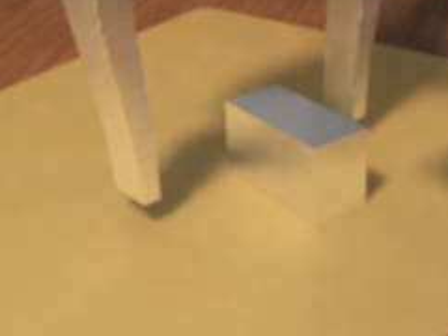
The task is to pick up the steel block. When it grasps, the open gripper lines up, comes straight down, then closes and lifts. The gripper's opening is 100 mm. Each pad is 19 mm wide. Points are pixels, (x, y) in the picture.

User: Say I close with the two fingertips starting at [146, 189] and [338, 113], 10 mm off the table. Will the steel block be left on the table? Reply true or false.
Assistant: false
